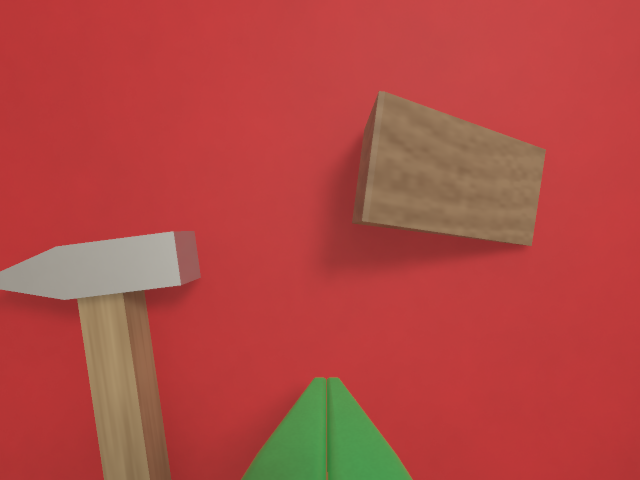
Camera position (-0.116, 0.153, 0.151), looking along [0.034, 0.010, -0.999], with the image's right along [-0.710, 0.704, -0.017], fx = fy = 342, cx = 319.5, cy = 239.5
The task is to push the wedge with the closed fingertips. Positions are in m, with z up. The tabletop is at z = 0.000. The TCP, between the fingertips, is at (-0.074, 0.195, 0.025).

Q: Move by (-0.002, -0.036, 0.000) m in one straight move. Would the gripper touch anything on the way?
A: No.

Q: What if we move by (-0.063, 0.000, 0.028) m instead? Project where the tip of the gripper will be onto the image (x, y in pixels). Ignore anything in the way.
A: (481, 282)

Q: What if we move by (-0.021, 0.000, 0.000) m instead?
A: (366, 348)
